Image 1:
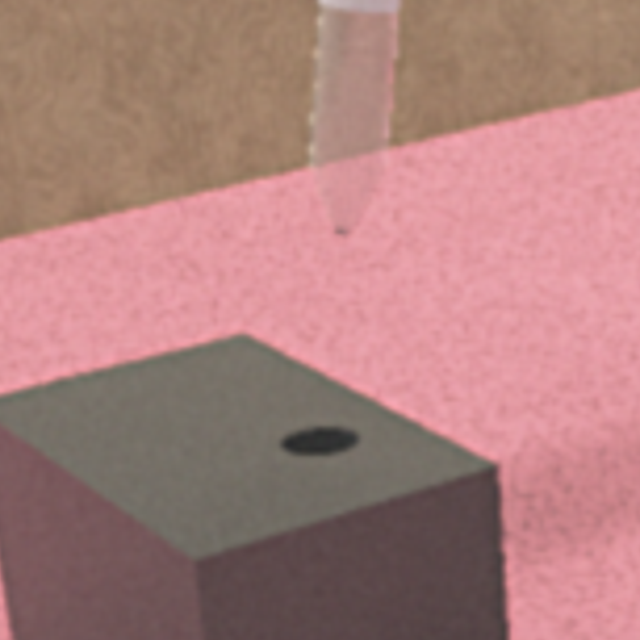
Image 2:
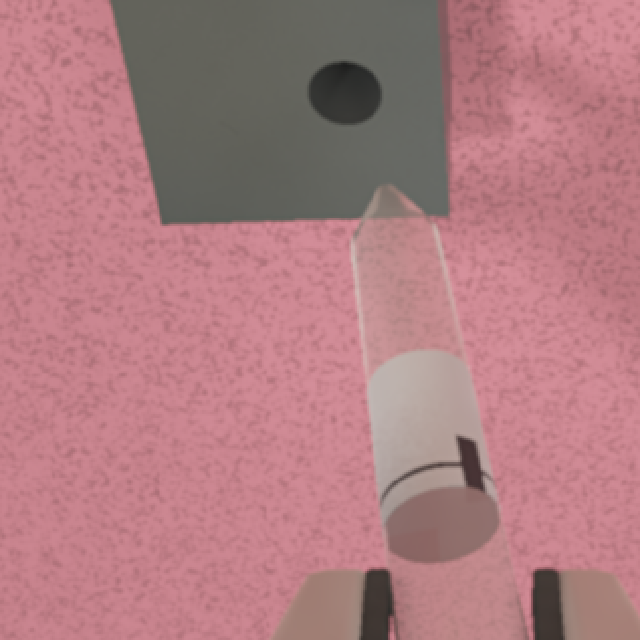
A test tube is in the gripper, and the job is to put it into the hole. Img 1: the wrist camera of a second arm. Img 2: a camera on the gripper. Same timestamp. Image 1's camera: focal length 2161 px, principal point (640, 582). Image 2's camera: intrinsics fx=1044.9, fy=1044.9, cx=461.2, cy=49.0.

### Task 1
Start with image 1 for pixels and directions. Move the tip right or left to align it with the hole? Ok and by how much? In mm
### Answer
left, 7 mm

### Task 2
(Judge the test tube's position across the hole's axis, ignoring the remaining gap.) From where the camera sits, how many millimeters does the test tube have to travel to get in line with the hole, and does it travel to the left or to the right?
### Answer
7 mm, to the left

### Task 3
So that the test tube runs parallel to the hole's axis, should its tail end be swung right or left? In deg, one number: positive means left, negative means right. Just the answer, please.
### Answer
9.1

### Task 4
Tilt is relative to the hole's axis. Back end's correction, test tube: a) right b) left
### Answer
b

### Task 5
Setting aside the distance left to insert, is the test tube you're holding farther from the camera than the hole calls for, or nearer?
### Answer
Farther

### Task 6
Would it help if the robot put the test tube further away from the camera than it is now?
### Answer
No

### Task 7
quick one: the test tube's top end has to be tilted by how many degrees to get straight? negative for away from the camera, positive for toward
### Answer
+3.1°

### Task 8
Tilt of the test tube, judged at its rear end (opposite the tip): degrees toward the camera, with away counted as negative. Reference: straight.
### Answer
-3.1°
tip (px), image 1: (342, 233)
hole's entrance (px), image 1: (320, 441)
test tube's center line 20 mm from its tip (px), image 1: (352, 104)
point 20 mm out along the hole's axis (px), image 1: (308, 321)
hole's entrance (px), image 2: (345, 93)
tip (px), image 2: (386, 193)
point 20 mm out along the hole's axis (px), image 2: (332, 164)
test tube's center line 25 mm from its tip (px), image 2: (408, 323)
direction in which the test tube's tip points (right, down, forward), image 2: [-0.17, -0.51, 0.85]
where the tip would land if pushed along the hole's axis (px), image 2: (398, 76)
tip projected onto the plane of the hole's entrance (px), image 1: (359, 421)

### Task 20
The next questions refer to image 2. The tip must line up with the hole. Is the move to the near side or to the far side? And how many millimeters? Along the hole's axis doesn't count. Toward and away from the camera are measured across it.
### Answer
far side, 5 mm

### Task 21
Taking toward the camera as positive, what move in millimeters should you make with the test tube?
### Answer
-5 mm
